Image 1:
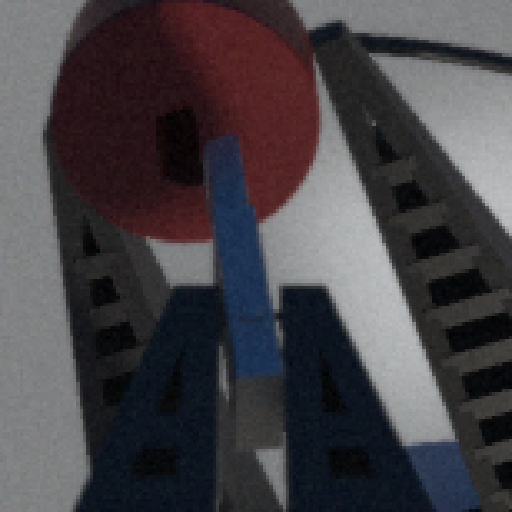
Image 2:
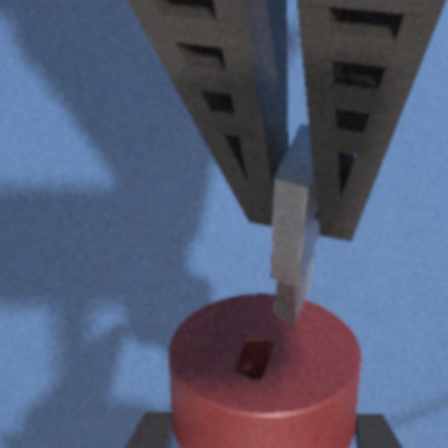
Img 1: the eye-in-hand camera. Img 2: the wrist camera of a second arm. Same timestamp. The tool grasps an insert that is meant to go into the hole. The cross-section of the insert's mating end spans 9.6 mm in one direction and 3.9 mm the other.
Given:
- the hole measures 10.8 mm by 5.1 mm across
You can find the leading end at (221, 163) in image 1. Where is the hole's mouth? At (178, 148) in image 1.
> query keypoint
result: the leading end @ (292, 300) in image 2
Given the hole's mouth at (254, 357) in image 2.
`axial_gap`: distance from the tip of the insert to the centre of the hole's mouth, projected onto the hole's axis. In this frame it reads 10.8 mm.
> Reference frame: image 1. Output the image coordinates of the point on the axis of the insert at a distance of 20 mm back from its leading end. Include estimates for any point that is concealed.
(242, 301)
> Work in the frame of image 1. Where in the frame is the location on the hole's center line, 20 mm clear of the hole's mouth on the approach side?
(171, 231)
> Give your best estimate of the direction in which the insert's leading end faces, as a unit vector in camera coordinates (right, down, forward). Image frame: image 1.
[-0.10, -0.57, 0.82]
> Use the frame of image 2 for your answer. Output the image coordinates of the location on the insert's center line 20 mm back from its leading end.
(298, 221)
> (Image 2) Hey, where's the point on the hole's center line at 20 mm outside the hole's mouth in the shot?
(254, 257)
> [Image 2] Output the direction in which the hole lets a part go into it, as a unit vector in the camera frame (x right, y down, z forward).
[0.01, 0.87, 0.50]
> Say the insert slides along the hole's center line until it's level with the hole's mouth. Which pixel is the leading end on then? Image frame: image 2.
(290, 352)
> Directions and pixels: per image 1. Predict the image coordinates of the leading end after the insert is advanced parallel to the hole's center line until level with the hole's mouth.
(222, 122)
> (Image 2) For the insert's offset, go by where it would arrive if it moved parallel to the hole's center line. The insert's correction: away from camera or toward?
Toward the camera.
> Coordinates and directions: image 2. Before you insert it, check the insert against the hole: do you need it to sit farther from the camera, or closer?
Closer
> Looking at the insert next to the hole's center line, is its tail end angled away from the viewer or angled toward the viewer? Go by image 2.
Toward
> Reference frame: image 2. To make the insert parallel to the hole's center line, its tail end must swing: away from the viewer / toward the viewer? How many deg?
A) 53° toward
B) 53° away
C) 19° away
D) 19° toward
C
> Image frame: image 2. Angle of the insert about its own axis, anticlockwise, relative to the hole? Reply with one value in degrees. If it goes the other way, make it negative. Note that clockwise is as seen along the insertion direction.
-6
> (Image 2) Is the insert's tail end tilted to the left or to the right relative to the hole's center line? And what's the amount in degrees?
1° right
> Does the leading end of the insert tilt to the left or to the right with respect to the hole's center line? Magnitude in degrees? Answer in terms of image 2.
1° left
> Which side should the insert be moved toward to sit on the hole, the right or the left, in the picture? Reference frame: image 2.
left
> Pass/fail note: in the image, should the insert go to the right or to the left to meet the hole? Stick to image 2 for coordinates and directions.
To the left
